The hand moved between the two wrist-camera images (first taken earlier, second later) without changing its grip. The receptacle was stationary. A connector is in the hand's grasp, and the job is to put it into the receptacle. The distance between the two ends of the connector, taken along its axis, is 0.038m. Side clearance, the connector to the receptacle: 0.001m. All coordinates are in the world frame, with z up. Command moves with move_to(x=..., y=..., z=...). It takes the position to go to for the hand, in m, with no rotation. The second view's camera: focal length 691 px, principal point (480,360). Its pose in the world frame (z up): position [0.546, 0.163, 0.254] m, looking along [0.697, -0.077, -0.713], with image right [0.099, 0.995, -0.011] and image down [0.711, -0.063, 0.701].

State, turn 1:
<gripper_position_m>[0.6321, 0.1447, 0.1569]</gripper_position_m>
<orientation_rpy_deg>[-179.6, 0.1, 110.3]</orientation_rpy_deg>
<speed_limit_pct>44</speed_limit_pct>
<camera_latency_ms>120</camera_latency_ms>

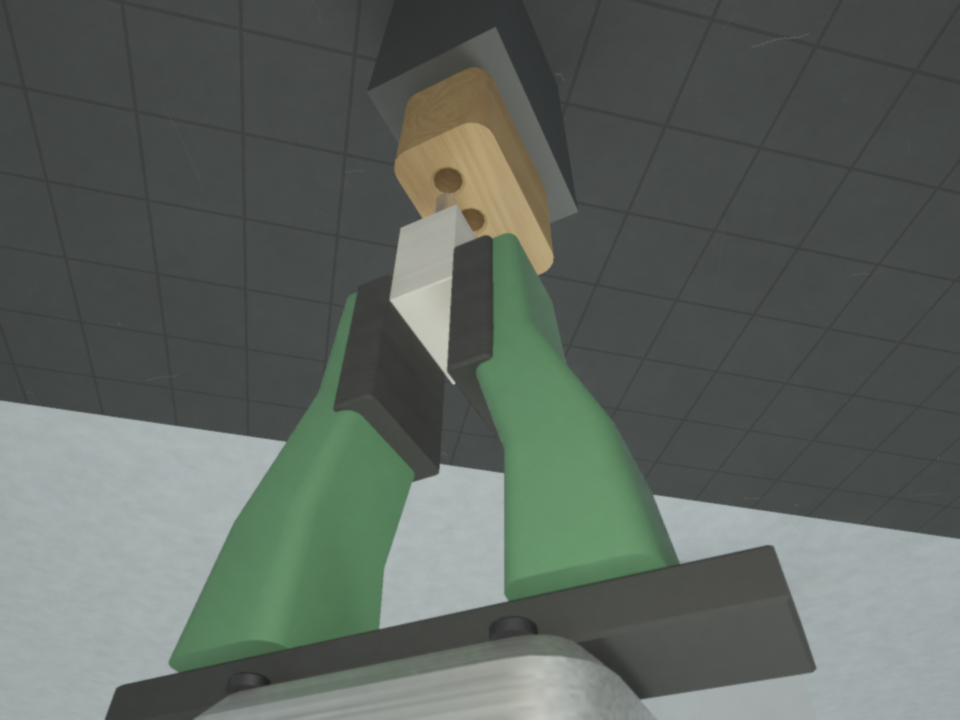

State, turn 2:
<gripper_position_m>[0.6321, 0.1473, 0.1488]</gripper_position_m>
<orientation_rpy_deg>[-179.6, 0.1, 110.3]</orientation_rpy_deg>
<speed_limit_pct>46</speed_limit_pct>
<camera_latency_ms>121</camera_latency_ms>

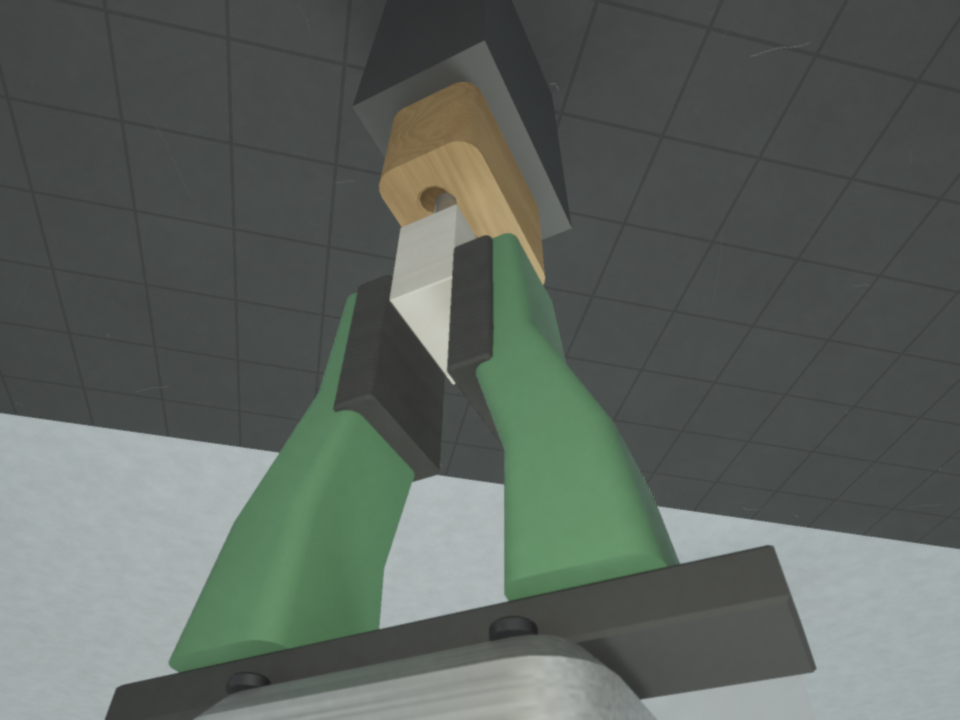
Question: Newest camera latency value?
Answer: 121 ms
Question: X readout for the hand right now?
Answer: 0.6321
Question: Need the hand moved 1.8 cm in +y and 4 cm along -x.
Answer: move_to(x=0.5921, y=0.1653, z=0.1488)
